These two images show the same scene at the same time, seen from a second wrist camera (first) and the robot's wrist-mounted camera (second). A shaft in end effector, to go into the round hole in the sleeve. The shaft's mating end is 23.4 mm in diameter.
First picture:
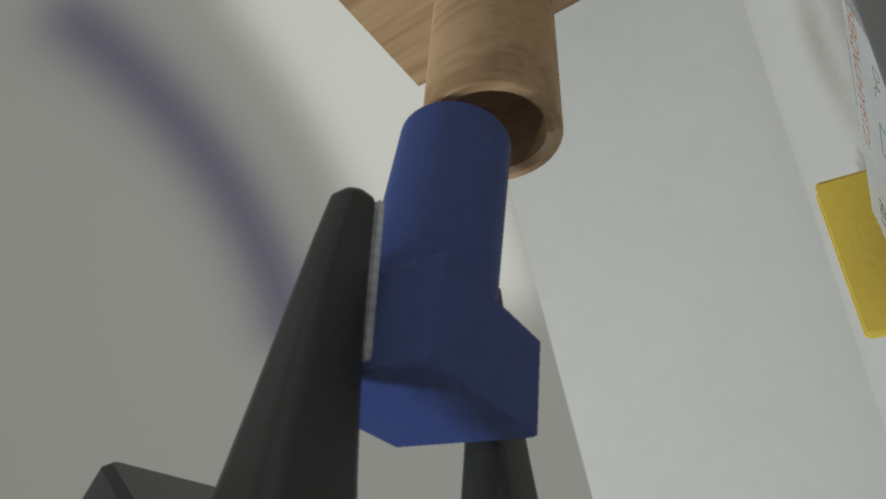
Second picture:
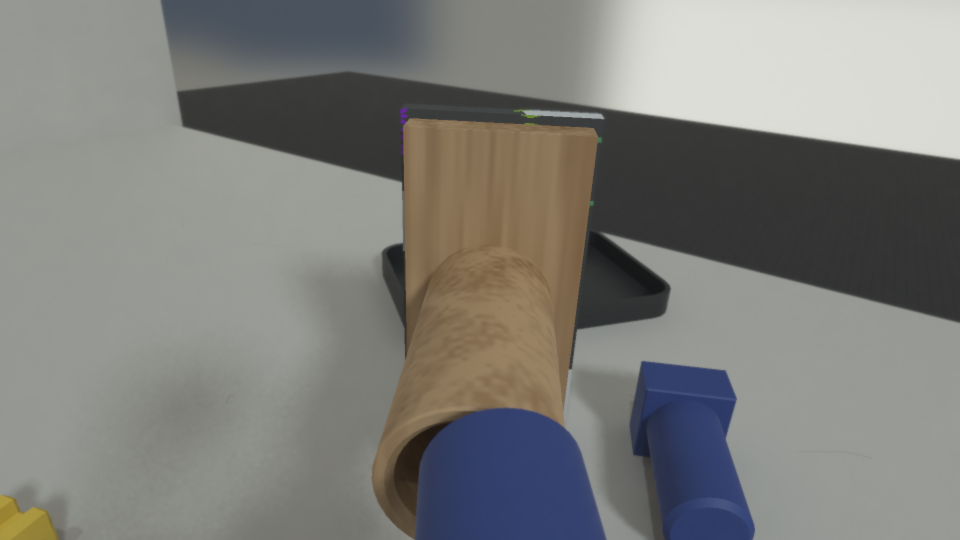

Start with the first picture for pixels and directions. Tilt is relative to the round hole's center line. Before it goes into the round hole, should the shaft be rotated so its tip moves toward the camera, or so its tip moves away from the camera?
It should be rotated so its tip moves toward the camera.

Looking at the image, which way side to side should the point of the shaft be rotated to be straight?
Left

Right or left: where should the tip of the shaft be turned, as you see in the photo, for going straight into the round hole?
left

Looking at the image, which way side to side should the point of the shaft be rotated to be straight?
Left

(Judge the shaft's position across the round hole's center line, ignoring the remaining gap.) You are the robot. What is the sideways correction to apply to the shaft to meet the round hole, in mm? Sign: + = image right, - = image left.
+7.5 mm

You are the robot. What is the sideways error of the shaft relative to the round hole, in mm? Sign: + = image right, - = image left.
-7.5 mm
